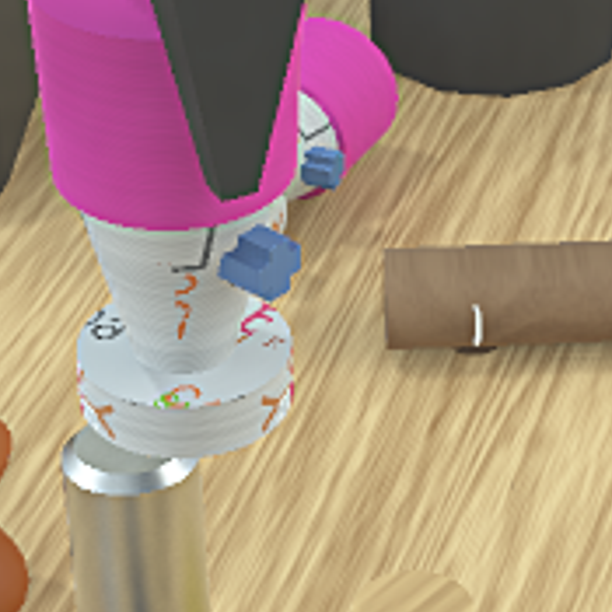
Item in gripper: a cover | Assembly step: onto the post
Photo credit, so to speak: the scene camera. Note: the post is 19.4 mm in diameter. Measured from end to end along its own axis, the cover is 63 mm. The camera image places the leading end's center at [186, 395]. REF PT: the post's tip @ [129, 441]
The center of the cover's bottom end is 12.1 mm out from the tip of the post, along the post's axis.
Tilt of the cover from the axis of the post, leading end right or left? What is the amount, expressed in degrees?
left, 1 degree
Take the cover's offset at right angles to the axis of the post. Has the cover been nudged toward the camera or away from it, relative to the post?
Toward it
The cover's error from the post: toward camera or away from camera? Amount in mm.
Toward camera, 7.4 mm.
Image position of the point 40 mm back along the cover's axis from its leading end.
[173, 138]
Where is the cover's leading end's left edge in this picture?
[80, 402]
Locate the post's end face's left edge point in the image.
[73, 446]
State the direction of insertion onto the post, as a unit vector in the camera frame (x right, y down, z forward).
[0.03, 0.82, 0.57]
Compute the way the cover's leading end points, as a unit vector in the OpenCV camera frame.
[0.01, 0.80, 0.59]
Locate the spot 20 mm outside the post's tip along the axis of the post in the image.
[118, 320]
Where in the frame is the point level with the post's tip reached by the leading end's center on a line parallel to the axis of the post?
[192, 468]
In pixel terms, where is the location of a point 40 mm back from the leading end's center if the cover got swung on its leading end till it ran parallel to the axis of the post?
[167, 133]
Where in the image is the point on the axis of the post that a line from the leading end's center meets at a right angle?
[122, 369]
